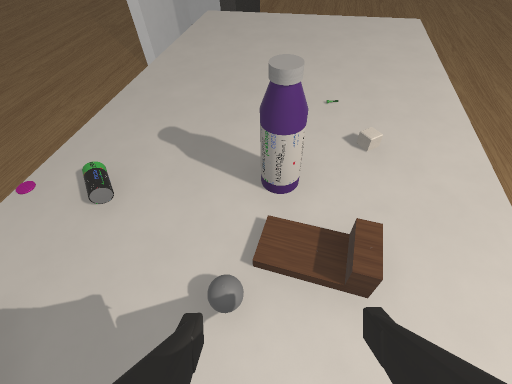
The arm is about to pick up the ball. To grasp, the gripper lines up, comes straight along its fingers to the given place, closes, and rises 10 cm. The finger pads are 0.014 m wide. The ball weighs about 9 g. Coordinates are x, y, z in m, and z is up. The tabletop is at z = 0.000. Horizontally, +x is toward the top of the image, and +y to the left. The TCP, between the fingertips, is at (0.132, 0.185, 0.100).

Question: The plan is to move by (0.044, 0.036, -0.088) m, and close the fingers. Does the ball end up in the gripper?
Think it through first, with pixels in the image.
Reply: Open fingertips: (185, 299) and (277, 296)
Their height above the table: 0.011 m
Way in: clear.
The fingers overlap it by 0.016 m from their tips.
Width at the pads: 0.030 m
Once gripped, the pads press on it about 5° from head-on.
Weight: about 9 g
Center of mass: (225, 293)
The pads can hold that.
Answer: Yes.
